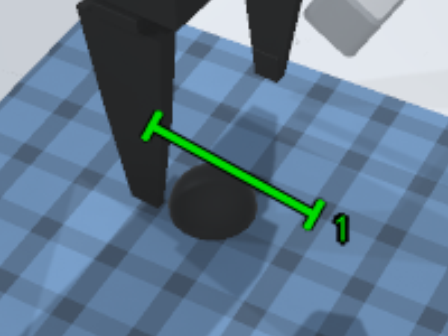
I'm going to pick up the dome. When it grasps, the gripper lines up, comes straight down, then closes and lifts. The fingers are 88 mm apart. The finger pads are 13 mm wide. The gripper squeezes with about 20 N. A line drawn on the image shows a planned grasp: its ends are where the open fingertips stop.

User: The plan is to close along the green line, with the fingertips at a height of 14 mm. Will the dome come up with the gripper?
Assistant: No
